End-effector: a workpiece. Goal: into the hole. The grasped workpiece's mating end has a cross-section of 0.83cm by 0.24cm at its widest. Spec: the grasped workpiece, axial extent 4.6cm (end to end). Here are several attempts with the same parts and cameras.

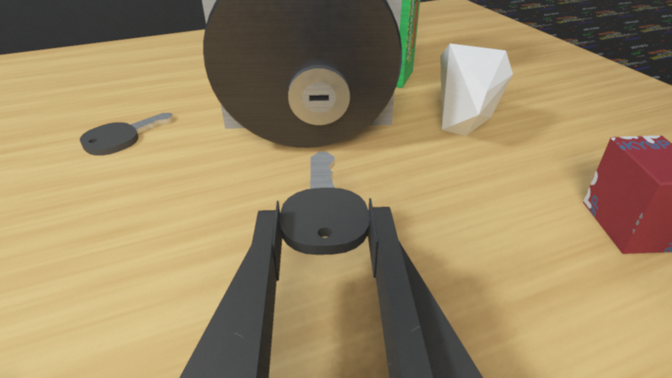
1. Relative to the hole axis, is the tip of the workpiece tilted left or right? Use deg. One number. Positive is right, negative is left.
0.0
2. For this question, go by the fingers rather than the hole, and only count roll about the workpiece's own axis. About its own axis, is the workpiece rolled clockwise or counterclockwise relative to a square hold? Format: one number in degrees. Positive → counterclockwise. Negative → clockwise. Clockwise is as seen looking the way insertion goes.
0.0
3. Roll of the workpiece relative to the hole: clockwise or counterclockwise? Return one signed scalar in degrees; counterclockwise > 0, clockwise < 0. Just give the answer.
0.0
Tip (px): (322, 154)
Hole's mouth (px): (319, 97)
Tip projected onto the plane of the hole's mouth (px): (321, 95)
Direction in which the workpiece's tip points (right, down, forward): [-0.04, -0.61, 0.79]

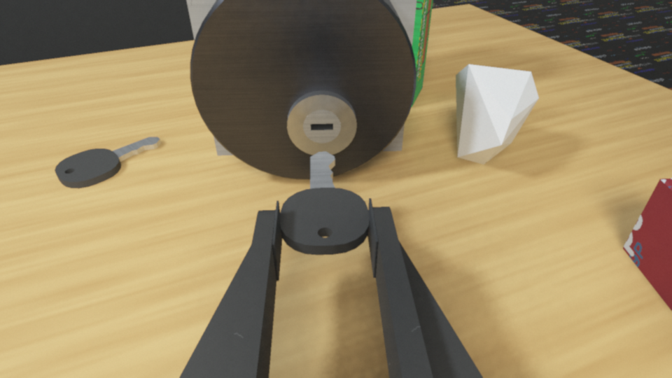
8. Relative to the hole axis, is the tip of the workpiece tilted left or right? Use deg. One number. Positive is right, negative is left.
0.0
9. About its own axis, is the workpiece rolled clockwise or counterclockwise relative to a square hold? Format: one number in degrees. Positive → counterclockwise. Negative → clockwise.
0.0
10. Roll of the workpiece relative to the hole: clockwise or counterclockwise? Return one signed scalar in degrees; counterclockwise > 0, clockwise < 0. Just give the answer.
0.0
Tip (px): (322, 154)
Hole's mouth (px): (322, 126)
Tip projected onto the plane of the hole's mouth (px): (322, 126)
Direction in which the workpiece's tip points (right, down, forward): [-0.04, -0.61, 0.79]

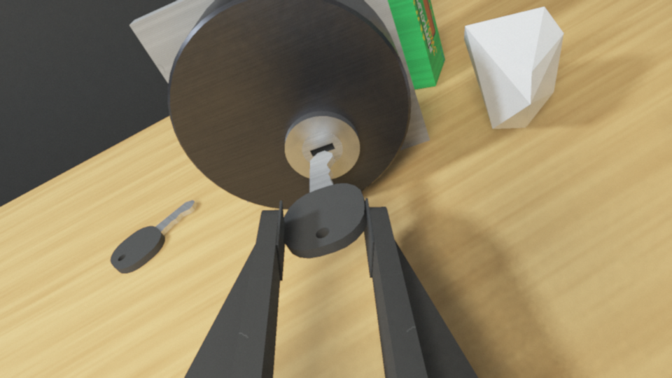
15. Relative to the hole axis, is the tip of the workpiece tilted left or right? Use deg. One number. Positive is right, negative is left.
-0.1
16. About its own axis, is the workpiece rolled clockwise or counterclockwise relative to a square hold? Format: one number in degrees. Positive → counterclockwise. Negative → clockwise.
21.0
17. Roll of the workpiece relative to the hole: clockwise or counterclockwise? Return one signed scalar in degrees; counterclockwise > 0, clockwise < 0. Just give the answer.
0.0
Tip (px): (322, 154)
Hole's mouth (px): (322, 149)
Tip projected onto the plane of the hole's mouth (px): (322, 149)
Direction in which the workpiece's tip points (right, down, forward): [-0.04, -0.60, 0.80]

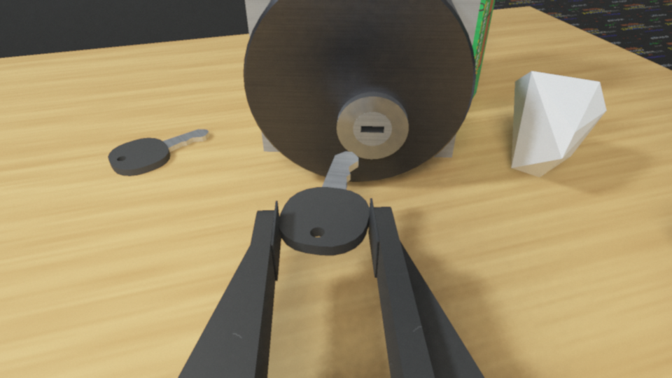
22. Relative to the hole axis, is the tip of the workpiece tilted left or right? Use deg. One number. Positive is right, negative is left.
9.4
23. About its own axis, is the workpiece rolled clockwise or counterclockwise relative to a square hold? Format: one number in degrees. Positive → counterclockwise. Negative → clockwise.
2.0
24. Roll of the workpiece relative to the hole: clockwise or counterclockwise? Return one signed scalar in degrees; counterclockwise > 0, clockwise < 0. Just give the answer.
1.9
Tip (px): (349, 154)
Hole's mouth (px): (372, 129)
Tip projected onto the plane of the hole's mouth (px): (351, 131)
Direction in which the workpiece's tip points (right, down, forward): [0.23, -0.60, 0.76]

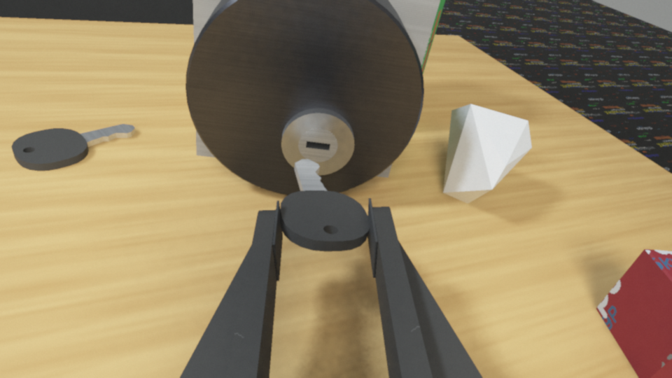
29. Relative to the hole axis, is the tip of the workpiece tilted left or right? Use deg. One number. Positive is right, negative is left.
-10.2
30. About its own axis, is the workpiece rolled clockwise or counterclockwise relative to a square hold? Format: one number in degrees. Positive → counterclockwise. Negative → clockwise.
-9.9
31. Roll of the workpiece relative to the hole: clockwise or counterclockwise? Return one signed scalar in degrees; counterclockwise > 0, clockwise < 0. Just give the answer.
-0.4
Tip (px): (305, 162)
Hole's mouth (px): (318, 145)
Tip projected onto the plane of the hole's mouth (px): (305, 148)
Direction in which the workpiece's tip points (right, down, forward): [-0.22, -0.53, 0.82]

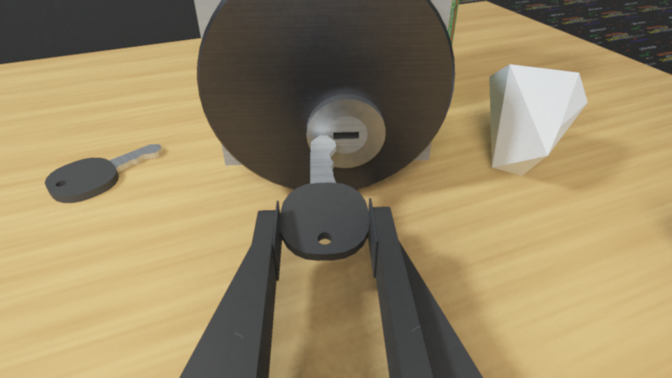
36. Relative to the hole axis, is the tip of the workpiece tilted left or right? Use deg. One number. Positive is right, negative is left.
1.3
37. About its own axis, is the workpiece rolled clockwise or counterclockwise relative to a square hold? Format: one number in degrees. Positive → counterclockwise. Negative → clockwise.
0.1
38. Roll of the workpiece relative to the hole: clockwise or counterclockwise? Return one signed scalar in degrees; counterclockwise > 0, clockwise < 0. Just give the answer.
0.0
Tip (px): (323, 138)
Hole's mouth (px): (346, 135)
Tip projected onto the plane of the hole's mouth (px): (323, 137)
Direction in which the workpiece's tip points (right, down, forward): [-0.03, -0.76, 0.64]
